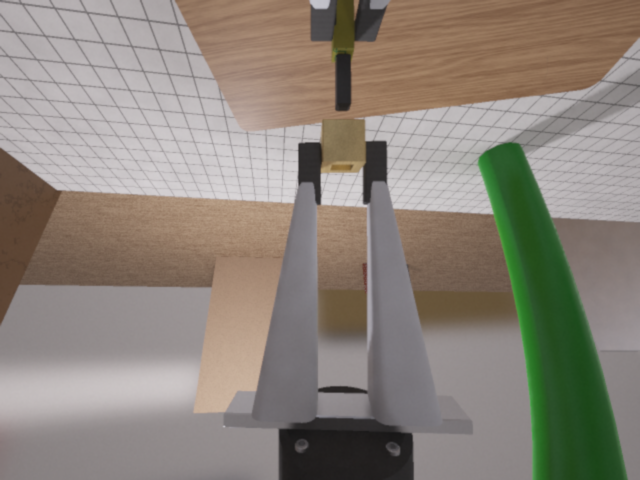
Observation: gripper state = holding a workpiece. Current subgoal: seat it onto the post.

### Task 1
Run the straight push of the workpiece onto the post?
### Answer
Yes. It's lined up and straight, so guide it straight on.
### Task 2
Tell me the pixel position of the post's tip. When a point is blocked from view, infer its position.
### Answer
(343, 109)
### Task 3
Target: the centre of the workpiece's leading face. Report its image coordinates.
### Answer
(341, 128)
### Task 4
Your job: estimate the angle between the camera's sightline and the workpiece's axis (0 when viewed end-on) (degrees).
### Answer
66.8°
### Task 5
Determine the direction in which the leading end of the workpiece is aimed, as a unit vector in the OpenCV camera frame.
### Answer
[0.00, -1.00, 0.03]
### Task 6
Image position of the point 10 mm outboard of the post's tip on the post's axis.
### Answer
(343, 131)
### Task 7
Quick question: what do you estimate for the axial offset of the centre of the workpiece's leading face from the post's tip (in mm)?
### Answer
8.3 mm
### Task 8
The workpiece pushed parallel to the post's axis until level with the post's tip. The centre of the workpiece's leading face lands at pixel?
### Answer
(341, 110)
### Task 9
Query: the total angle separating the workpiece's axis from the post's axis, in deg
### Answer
0.0°
